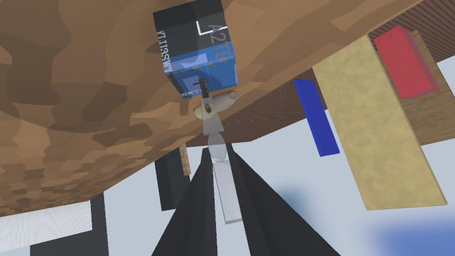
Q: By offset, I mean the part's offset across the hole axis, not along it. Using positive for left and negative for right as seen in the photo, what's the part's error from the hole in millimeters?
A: -4 mm

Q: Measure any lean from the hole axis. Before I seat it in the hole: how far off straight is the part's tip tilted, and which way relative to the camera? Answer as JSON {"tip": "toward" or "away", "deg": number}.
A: {"tip": "toward", "deg": 5}

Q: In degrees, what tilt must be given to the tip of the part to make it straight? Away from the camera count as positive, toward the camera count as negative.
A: +5°

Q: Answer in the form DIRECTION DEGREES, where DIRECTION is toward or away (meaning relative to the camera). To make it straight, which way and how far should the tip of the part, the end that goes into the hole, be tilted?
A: away 5

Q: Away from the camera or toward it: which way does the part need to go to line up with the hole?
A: away
